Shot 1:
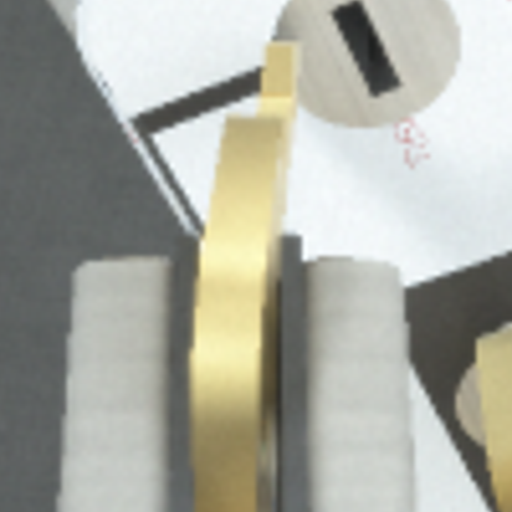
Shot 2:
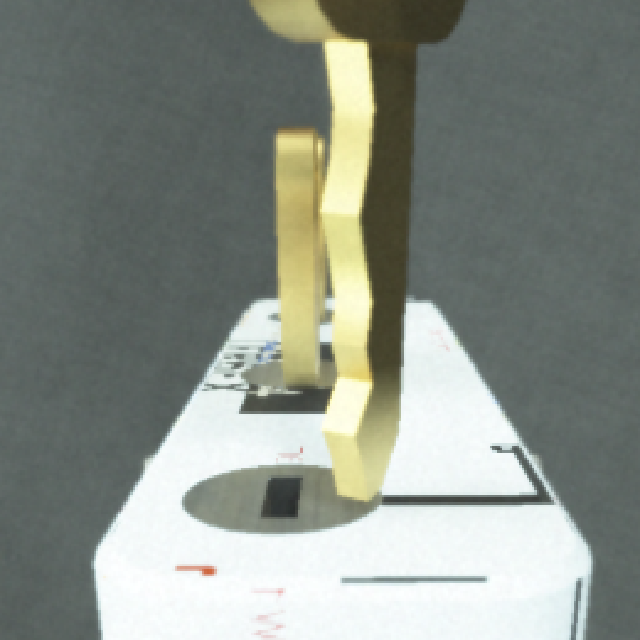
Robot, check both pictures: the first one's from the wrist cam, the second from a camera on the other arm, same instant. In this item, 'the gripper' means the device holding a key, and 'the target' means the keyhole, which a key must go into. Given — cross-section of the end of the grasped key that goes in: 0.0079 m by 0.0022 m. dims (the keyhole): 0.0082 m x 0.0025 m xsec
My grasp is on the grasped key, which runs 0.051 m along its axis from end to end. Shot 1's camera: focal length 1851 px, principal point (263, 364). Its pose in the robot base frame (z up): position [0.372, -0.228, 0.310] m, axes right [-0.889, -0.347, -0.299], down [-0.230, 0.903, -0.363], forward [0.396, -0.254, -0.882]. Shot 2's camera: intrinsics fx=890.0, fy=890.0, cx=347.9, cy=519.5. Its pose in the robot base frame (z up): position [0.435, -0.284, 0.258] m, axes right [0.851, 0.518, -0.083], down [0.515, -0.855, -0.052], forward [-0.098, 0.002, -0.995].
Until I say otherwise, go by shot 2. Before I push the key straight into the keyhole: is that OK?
No. Swing the key's back end 6.1° away from the viewer, pivoting on its tip. Roll it 25.1° anticlockwise, as seen from its back end. Move the key 5 mm to the left and 3 mm away from the viewer. Then push it straight in.
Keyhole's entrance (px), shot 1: (366, 48)
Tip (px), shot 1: (283, 55)
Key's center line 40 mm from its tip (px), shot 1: (240, 388)
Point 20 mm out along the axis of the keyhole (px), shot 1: (376, 213)
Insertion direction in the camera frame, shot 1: [0.01, -0.66, 0.75]
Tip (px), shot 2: (360, 490)
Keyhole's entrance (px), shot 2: (282, 496)
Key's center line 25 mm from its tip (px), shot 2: (370, 67)
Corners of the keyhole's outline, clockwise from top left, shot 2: (269, 477), (302, 477), (297, 518), (259, 518)
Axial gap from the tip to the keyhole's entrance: 1 mm
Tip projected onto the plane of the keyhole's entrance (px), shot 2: (360, 510)
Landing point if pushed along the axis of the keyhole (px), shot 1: (283, 45)
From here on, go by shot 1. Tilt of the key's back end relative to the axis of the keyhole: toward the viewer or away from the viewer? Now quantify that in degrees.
Toward, 5.3°
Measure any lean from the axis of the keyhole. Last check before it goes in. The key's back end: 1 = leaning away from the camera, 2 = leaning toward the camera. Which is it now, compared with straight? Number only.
2
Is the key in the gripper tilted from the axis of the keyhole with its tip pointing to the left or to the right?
Right
